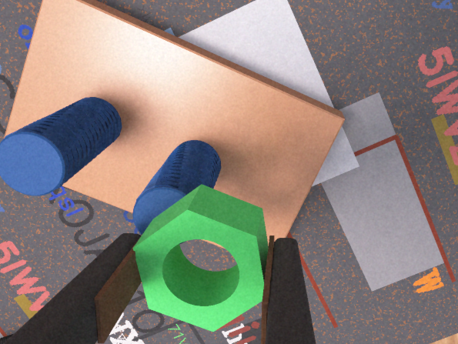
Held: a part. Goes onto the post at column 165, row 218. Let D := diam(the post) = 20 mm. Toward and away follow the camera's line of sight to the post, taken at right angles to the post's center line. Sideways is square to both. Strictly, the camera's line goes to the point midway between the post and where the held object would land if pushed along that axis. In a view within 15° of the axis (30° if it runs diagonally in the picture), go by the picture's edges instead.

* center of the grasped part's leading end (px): (213, 241)
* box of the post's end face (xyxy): [134, 189, 196, 245]
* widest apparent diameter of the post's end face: 63 px
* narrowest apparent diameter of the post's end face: 55 px
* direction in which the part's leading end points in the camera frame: [0.02, -0.33, 0.94]
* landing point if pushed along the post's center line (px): (214, 238)
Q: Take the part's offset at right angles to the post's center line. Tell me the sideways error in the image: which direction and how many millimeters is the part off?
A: Right, 15.5 mm
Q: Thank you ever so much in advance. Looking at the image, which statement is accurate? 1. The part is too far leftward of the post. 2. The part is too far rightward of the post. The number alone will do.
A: 2
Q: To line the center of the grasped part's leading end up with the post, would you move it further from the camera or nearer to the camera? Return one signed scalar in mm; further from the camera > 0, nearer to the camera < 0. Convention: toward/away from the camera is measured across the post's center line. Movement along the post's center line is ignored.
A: -0.4
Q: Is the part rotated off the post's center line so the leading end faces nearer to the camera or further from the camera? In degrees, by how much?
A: nearer, 1°
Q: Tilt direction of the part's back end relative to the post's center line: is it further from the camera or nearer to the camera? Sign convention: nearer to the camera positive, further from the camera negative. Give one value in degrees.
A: -1
